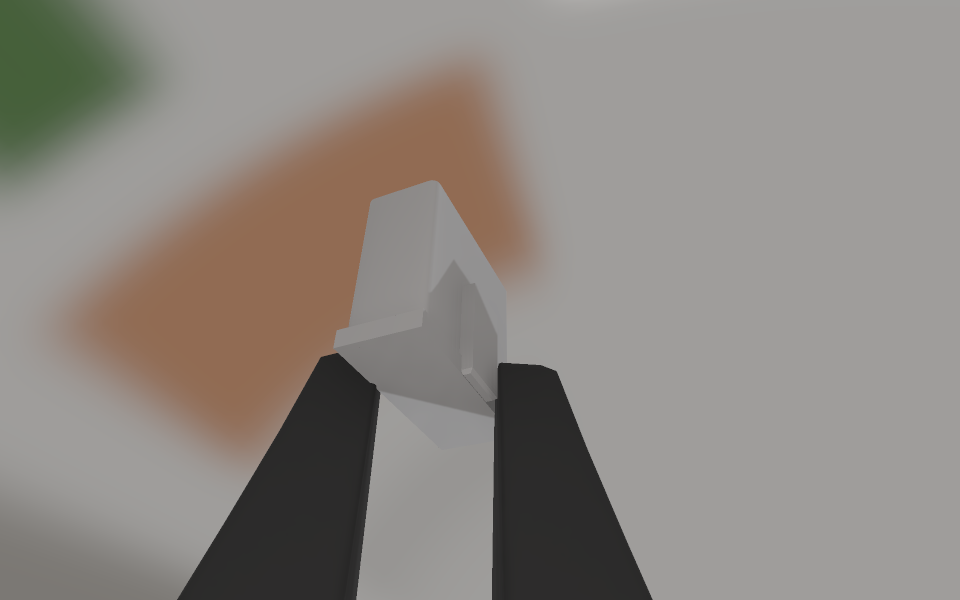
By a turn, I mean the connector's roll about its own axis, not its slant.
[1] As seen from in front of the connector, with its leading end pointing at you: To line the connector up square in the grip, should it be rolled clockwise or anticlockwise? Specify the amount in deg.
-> 28° anticlockwise
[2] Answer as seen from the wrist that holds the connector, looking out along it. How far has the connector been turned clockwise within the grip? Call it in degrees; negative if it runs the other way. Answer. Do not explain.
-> -28
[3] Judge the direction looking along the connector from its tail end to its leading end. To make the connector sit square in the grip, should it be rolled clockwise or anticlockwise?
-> Clockwise
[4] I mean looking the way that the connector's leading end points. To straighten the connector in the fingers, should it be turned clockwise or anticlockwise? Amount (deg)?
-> 28° clockwise
